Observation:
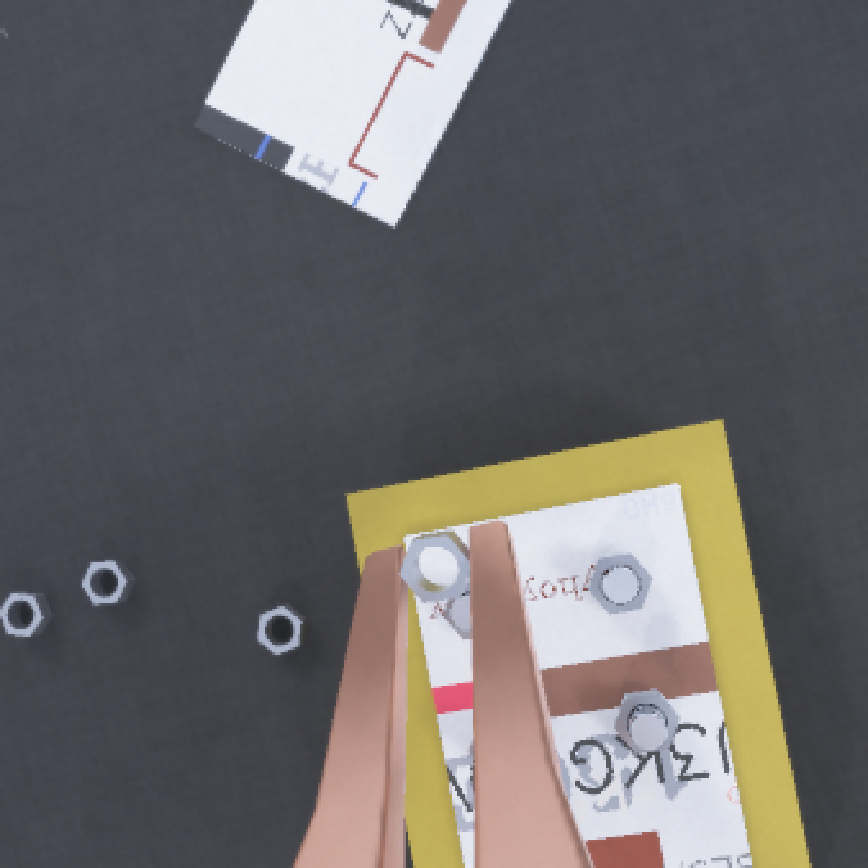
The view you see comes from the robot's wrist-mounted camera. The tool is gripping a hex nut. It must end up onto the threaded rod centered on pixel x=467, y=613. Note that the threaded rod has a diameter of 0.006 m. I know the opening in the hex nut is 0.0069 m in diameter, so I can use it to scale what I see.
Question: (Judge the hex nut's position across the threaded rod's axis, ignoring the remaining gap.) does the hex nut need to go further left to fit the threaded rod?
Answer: no

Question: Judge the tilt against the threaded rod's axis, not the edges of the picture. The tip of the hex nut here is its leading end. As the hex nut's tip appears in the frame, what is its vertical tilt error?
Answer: Tip tilted up

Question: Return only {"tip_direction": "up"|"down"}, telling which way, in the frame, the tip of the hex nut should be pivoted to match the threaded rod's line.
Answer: {"tip_direction": "down"}

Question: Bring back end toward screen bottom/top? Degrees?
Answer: Toward screen top, 10°

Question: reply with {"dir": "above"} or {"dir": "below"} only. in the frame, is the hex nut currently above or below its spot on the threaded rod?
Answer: {"dir": "above"}
